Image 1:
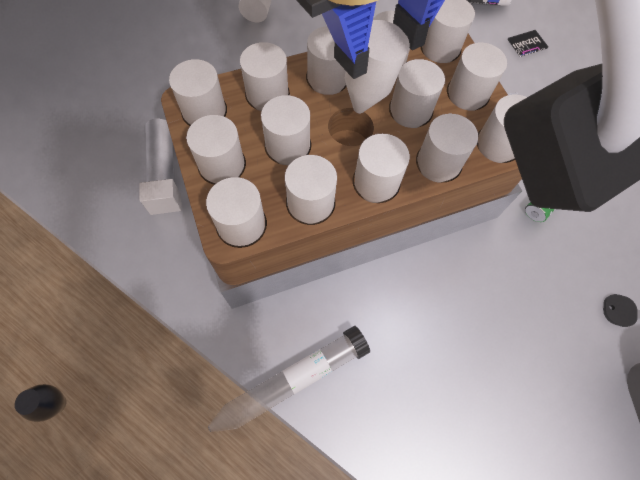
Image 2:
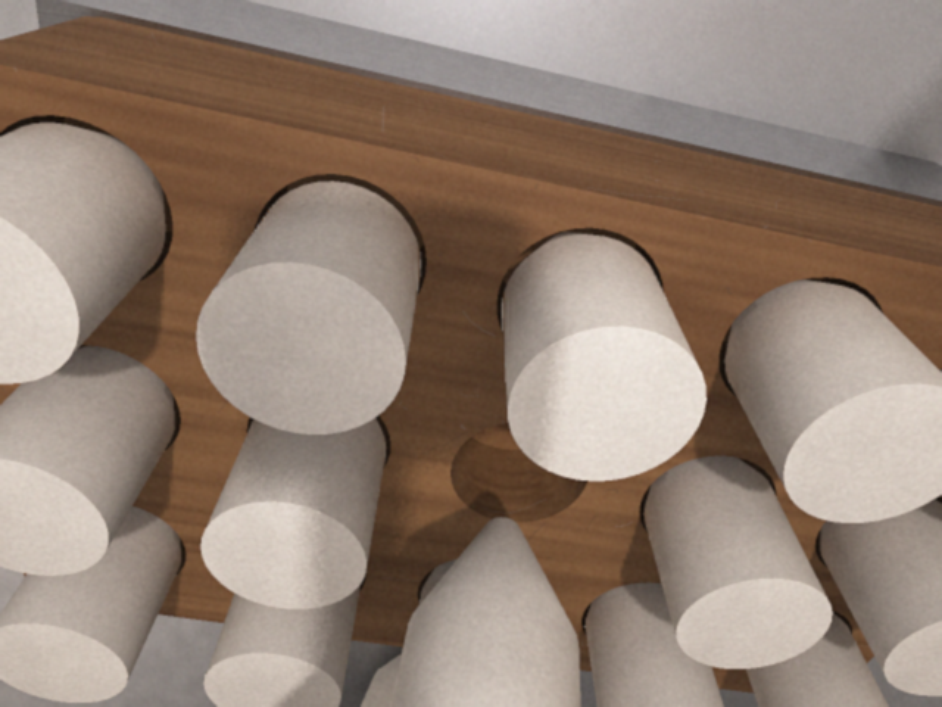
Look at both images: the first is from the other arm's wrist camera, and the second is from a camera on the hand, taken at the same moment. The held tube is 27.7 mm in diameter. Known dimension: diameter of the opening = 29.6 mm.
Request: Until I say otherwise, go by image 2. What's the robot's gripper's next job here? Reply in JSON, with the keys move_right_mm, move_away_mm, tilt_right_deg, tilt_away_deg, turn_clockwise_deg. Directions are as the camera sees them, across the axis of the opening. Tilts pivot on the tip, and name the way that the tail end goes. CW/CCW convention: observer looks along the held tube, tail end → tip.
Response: {"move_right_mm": 4.0, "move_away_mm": 0.5, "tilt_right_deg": 6, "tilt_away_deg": 4, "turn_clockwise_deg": 0}

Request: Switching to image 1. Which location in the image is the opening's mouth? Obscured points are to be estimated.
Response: (350, 126)

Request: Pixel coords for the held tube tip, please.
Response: (358, 108)

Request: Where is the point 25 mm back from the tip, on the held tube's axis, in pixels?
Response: (368, 80)

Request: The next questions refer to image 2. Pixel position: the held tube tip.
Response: (502, 530)

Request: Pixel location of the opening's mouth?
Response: (519, 474)

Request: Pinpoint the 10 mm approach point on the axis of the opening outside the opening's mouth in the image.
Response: (522, 510)

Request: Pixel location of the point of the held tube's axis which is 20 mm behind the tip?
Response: (494, 617)

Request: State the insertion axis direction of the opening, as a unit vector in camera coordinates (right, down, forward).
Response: [0.01, -0.56, 0.83]

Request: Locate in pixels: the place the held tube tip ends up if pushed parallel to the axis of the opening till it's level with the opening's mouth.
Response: (500, 473)

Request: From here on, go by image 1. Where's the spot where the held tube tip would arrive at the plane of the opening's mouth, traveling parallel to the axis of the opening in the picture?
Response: (356, 124)

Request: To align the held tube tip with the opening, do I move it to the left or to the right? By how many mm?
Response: left, 3.2 mm

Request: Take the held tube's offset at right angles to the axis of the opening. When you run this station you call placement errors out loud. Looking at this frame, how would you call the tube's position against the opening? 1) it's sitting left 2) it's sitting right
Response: 2
